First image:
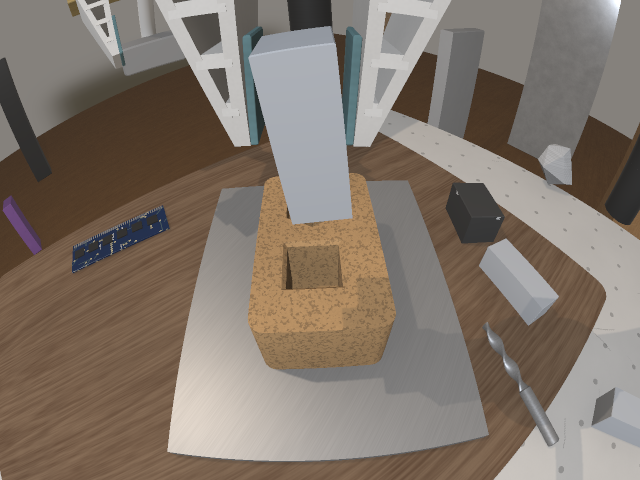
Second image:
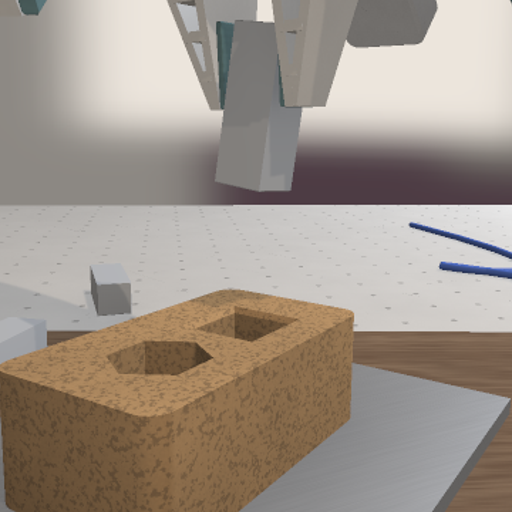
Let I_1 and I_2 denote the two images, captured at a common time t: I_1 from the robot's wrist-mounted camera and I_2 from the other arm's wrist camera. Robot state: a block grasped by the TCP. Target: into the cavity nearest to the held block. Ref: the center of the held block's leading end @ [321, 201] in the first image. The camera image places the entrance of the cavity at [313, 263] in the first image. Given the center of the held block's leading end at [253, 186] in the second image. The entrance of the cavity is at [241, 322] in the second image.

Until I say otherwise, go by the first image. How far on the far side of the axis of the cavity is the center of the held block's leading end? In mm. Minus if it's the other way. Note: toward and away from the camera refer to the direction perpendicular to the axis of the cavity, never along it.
-11.6
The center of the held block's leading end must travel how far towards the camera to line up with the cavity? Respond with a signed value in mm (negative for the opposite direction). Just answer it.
-11.6
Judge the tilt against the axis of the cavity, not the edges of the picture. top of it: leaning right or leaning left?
left
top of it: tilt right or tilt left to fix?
right
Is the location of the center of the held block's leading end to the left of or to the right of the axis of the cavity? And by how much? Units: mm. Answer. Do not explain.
right, 4.2 mm
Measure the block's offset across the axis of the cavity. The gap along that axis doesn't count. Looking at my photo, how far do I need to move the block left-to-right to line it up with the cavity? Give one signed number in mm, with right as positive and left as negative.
-4.2 mm
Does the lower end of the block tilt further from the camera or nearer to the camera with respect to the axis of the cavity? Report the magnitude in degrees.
further, 3°
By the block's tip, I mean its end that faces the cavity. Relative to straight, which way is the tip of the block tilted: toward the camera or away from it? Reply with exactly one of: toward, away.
away
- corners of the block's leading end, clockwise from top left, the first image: [294, 186], [347, 180], [352, 219], [292, 225]
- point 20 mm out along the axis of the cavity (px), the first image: [311, 231]
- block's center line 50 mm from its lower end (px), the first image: [296, 53]
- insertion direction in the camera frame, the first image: [0.02, 0.69, 0.73]
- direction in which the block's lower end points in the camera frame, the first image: [0.12, 0.63, 0.77]
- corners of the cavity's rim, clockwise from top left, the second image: [189, 325], [234, 308], [292, 319], [250, 339]
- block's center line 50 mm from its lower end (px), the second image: [273, 39]
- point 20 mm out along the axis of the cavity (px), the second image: [242, 264]
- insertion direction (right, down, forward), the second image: [-0.03, 0.99, 0.16]
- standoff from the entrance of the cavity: 45.1 mm
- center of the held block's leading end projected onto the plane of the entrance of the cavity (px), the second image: [251, 312]
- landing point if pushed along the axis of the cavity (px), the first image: [323, 283]
